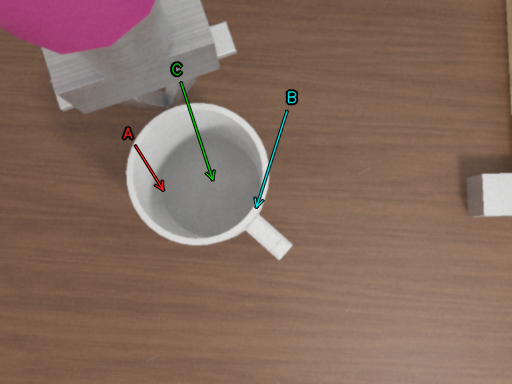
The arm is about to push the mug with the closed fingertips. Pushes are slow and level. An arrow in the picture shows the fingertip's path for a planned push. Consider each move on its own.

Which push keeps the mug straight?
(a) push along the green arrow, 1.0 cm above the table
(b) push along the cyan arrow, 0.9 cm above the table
(a)

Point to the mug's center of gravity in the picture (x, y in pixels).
(213, 188)
